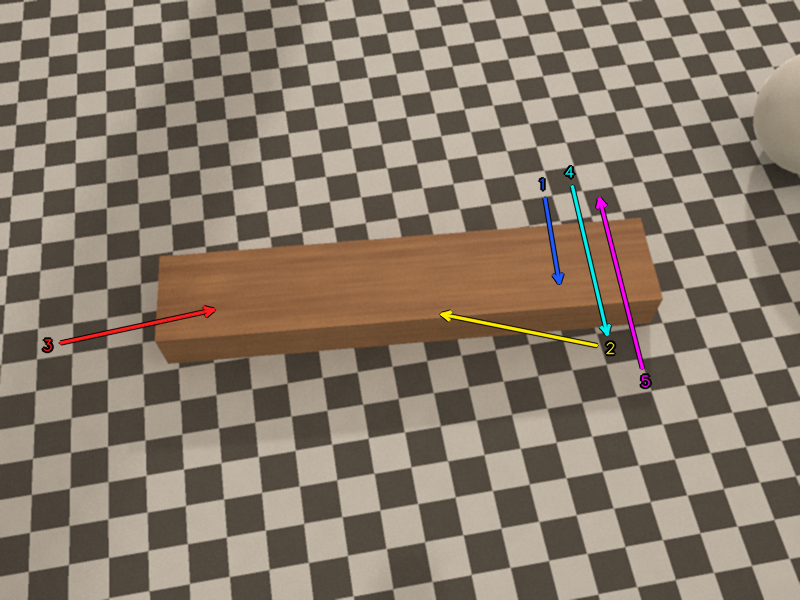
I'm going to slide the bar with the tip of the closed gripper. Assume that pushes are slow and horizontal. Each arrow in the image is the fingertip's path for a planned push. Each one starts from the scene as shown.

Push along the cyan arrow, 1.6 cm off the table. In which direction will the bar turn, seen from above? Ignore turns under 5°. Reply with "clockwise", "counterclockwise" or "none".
clockwise

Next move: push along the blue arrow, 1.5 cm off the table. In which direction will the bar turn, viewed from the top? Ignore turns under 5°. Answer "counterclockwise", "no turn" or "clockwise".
clockwise
